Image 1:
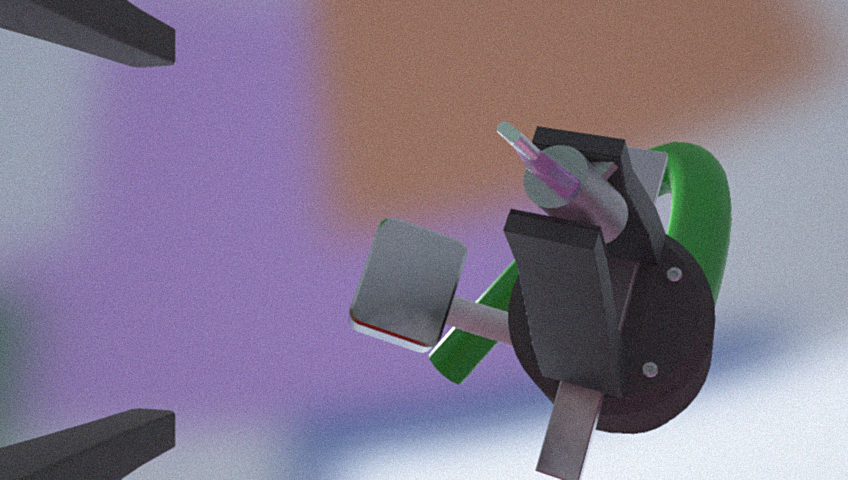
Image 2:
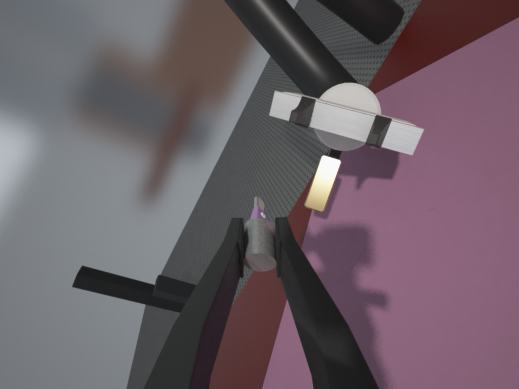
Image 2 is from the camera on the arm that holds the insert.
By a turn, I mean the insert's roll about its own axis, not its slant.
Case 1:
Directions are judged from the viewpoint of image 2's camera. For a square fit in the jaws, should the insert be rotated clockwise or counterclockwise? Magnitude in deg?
clockwise, 31°
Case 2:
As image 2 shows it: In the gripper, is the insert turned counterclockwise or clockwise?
counterclockwise
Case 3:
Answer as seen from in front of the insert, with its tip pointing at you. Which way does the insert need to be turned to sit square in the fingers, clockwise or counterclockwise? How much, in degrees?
counterclockwise, 31°
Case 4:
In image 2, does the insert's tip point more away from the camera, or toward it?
away
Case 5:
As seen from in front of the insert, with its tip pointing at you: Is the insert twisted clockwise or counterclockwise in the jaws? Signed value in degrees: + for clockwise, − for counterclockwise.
31
